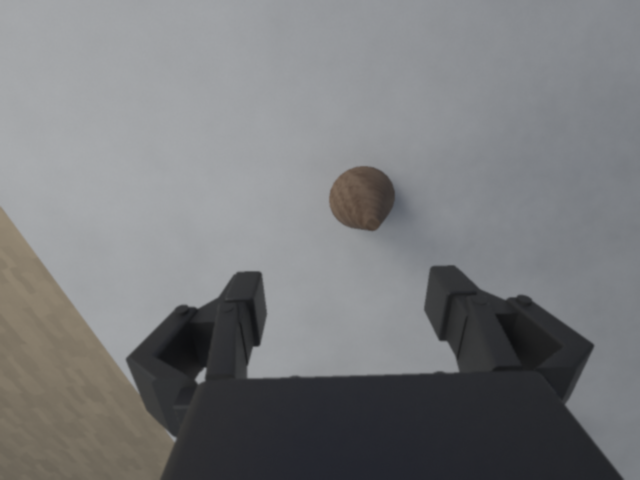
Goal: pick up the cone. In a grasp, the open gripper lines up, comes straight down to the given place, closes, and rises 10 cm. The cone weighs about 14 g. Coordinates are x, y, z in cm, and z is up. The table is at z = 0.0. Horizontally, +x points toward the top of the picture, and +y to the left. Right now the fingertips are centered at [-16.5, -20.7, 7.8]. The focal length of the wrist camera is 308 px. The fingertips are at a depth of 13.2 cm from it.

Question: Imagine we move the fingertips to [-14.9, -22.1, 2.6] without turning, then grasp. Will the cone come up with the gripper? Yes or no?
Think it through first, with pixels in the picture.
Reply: Open fingertips: [302, 214] and [426, 210]
Their height above the table: 2.6 cm
Way in: clear.
The fingers overlap it by 1.6 cm from their tips.
Width at the pads: 1.9 cm
Once gripped, the pads press on it about 25° from head-on.
Weight: about 14 g
Center of mass: [364, 205], 0.0 cm horizontally from the middle of where it's gripped
The pads can hold that.
Answer: Yes

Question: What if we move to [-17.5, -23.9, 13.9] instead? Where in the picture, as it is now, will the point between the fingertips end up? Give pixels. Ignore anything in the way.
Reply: [485, 454]

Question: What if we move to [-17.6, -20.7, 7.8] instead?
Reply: [344, 310]

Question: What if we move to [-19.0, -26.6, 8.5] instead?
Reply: [476, 346]

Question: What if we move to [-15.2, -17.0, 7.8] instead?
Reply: [256, 264]

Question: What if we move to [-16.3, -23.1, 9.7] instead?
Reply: [416, 316]

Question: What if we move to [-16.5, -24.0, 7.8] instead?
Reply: [424, 289]

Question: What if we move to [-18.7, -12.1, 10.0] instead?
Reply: [129, 372]
